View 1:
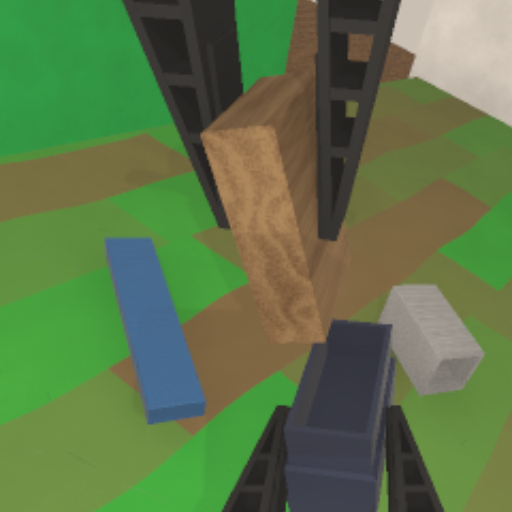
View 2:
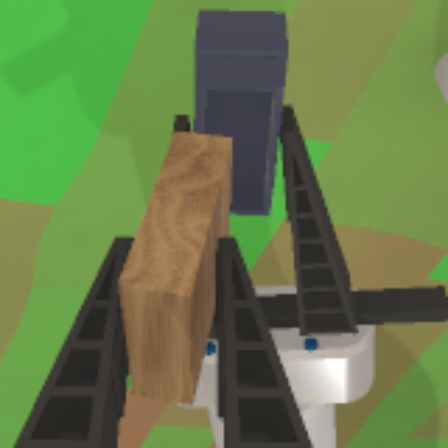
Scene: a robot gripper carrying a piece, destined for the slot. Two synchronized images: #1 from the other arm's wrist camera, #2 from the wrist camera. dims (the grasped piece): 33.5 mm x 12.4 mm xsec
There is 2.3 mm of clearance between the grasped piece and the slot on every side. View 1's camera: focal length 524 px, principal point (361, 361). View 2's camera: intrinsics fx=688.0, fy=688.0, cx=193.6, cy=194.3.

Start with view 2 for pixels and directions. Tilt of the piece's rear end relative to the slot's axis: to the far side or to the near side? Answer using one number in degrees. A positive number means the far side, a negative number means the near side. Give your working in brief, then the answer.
Leading end at (203, 193)
30 mm back along its center line: (174, 293)
If it were straight, that would be at (196, 296)
The difference has a component of 0.4 px to the near side
At about 3.31 px/mm, that's 0.4 / 3.31 = 0.1 mm
Its rear end leans asin(0.1 / 30) = 0° that way
Answer: 0

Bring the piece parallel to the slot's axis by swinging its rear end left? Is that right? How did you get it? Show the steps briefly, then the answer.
Leading end at (203, 193)
30 mm back along its center line: (174, 293)
If it were straight, that would be at (196, 296)
The difference has a component of 21.4 px left
At about 5.14 px/mm, that's 21.4 / 5.14 = 4.2 mm
Its rear end leans asin(4.2 / 30) = 8° that way, so its leading end points right
Answer: no

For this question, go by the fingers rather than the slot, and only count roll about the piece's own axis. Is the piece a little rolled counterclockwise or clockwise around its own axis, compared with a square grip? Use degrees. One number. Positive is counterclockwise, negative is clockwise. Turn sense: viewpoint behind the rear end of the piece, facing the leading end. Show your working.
Across its leading end, its midline runs from (177, 189) to (230, 196)
Square in the fingers, that would run from (177, 189) to (230, 196)
So it's rolled about 0°
Answer: 0

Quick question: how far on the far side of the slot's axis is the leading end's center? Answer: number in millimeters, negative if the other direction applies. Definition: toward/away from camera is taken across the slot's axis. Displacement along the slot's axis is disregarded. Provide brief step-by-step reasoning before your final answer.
View 2: leading end at (203, 193), slot at (236, 155)
View 1: leading end at (313, 298), slot at (343, 371)
Let g be the gap along the axis, d the offset away from view 2's camera, and s the offset to the right in view 2
s ≈ -7.3 mm
In view 2 it looks 8.7 mm out along the axis: 0.63 g + 0.78 d + 0.03 s = 8.7
In view 1 it looks 17.4 mm out along the axis: 0.73 g - 0.67 d - 0.14 s = 17.4
Solving: g = 18.9 mm, d = -3.8 mm
Answer: -3.8

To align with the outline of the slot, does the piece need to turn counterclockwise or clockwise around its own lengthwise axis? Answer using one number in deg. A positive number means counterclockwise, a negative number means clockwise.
-1

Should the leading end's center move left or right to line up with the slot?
right

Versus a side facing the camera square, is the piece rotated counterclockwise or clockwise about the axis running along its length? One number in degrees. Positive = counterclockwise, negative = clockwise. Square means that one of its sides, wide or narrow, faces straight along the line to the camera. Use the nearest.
12
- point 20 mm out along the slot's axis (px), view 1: (341, 307)
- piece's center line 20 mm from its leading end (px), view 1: (294, 218)
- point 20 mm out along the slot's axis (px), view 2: (235, 210)
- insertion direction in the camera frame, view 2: [0.06, -0.67, 0.74]
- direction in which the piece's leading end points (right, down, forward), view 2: [0.20, -0.65, 0.73]
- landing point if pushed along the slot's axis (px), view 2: (207, 141)
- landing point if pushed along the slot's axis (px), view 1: (318, 358)
